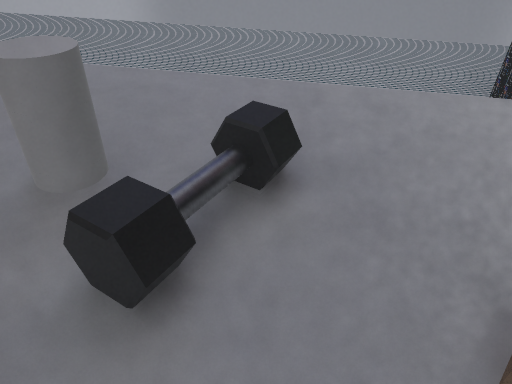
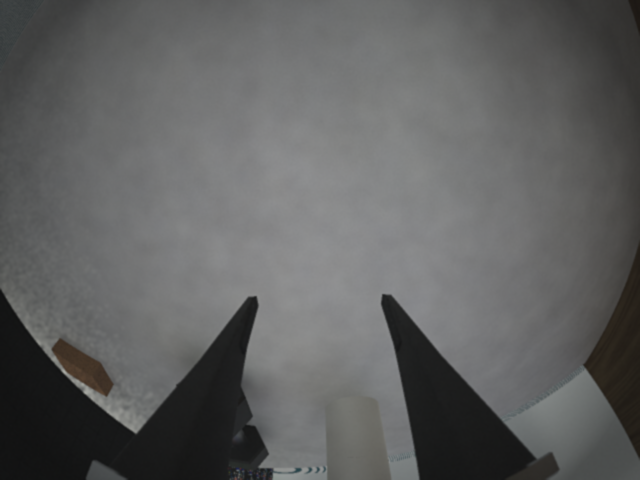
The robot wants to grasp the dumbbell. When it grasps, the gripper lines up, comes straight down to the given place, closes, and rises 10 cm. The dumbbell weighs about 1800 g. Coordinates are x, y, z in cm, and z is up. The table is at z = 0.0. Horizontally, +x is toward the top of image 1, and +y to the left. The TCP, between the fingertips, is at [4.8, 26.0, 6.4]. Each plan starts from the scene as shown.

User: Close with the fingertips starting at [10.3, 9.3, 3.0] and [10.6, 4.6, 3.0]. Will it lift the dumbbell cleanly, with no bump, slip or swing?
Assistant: No.

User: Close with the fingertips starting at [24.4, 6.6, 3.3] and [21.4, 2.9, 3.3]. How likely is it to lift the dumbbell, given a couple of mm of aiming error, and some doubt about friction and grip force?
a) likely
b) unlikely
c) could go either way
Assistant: b
